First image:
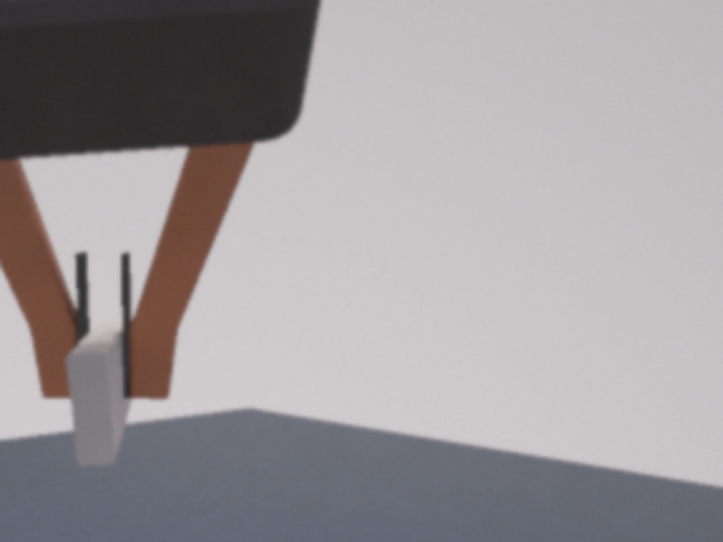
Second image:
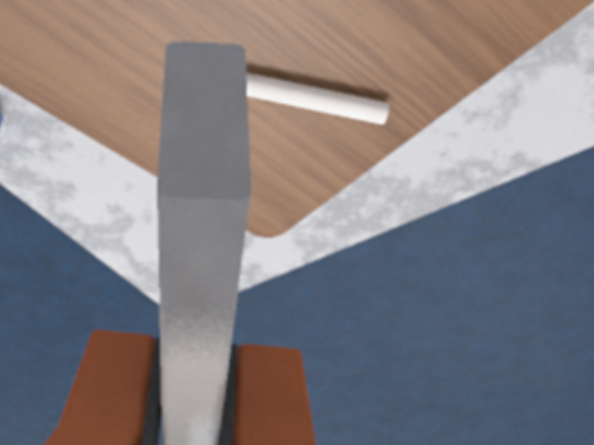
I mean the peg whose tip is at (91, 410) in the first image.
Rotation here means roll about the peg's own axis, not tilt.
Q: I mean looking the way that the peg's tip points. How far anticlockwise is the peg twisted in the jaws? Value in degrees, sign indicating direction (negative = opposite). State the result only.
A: -3.7

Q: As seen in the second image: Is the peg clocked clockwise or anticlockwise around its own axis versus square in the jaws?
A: Anticlockwise
